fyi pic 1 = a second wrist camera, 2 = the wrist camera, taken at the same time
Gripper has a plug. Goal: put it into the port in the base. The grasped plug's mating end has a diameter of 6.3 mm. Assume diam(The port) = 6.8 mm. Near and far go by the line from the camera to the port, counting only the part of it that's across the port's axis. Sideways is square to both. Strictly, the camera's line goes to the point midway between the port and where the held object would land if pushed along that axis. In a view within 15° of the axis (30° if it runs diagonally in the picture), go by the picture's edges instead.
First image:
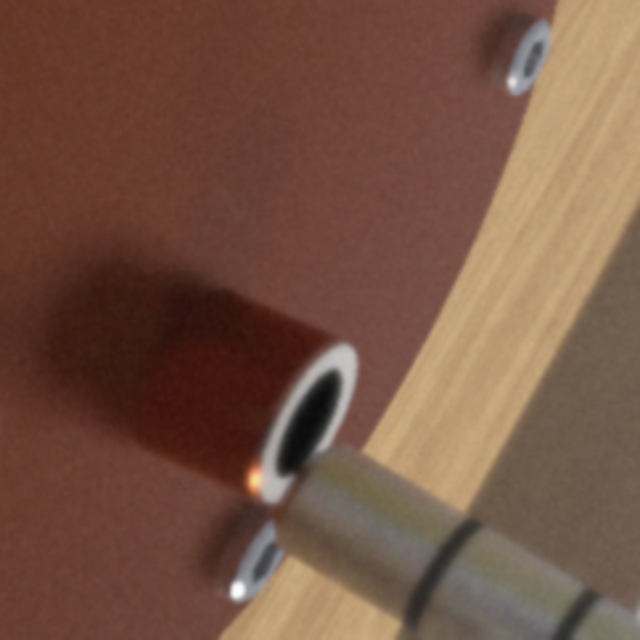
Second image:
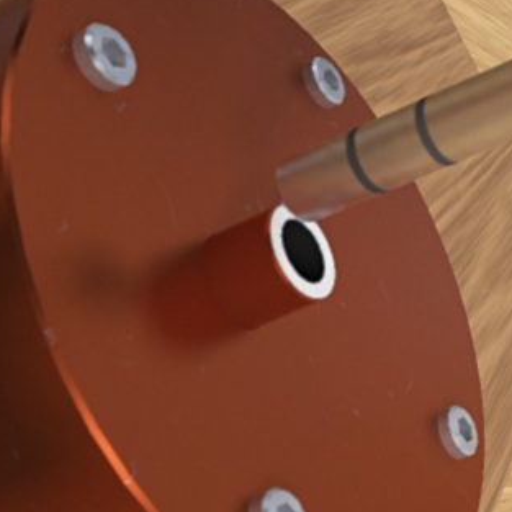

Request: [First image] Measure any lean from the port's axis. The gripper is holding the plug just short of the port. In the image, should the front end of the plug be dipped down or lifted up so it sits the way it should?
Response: down

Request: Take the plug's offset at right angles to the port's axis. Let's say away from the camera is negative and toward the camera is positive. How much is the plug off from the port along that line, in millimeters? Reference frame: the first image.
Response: +5 mm

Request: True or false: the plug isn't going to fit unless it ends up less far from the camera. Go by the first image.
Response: False

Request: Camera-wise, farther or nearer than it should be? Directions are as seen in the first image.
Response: Nearer

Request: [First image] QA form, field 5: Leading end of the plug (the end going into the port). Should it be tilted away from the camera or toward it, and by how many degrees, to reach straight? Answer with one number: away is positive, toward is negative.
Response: 3°

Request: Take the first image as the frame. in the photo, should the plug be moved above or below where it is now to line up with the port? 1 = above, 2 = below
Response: 1

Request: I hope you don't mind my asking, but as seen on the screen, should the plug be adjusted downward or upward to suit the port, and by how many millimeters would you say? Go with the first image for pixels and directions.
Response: Upward, 3 mm
